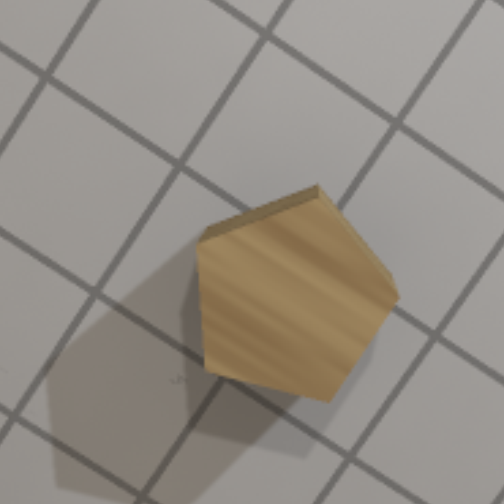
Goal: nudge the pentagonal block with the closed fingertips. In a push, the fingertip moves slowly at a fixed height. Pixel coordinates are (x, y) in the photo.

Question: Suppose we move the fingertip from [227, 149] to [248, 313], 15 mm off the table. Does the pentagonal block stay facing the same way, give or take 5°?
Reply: No.
